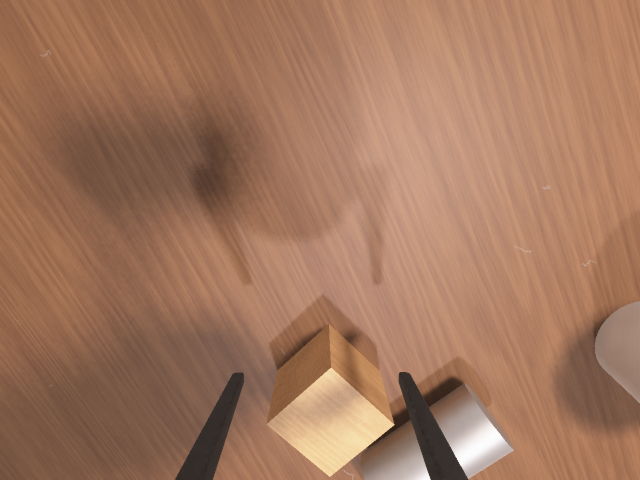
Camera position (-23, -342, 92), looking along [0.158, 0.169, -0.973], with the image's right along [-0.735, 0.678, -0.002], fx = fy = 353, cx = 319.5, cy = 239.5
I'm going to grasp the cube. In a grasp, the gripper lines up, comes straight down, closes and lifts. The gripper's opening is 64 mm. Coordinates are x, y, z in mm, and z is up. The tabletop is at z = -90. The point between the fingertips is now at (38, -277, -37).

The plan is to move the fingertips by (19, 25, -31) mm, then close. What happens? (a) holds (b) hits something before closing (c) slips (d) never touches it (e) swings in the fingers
a

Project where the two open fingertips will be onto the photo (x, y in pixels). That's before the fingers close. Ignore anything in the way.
(263, 394) and (387, 394)

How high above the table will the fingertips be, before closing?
22 mm
